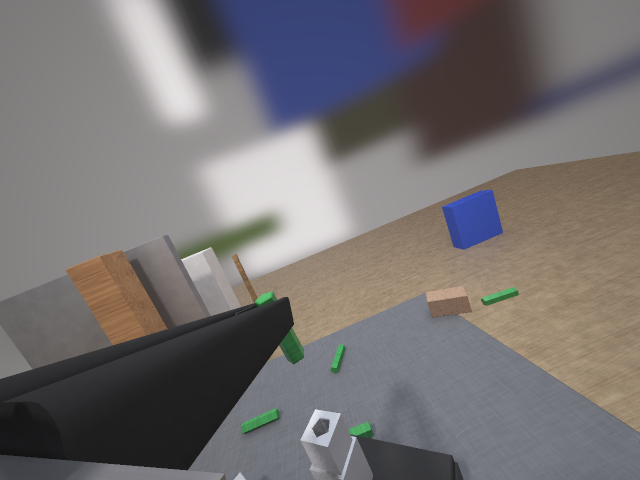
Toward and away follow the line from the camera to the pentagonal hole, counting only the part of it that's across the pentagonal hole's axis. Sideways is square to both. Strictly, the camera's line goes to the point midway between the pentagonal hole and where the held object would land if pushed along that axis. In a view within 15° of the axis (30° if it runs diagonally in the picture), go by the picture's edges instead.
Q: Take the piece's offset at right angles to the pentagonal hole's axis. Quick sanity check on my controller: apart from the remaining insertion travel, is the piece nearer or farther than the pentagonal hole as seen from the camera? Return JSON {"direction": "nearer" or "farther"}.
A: {"direction": "farther"}

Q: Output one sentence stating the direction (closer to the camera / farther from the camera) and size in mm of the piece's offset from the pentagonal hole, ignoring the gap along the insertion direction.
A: The piece is 4.1 mm farther from the camera.

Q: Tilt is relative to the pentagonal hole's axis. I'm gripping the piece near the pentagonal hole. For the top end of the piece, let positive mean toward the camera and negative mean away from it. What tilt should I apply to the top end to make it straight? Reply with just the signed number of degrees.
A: -4

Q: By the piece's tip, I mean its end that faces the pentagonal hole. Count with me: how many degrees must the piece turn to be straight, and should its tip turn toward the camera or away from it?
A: 4 degrees, toward the camera.

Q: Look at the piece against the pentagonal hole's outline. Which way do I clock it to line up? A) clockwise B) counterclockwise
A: A

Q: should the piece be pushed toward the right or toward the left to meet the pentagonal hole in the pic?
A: toward the left

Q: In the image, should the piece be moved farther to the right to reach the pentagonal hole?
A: No

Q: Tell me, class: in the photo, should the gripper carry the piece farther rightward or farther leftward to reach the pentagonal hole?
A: It should carry it farther leftward.

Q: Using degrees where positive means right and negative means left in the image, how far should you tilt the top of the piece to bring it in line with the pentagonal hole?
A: 3°

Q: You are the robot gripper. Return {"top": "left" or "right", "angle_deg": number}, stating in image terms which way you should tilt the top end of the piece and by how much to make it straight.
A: {"top": "right", "angle_deg": 3}

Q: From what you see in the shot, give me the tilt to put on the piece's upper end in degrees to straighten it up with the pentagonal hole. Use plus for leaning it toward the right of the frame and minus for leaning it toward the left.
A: 3°
